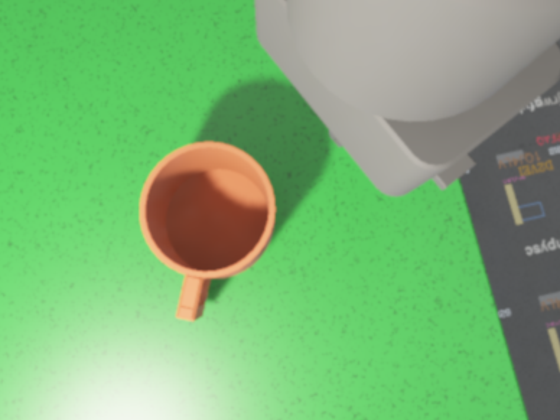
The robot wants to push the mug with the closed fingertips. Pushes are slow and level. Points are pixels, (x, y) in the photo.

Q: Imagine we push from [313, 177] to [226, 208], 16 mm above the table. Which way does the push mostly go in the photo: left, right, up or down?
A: left

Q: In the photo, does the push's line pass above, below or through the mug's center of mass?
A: Above it

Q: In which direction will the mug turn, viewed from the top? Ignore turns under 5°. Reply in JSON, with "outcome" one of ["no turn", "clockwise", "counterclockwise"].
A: {"outcome": "counterclockwise"}
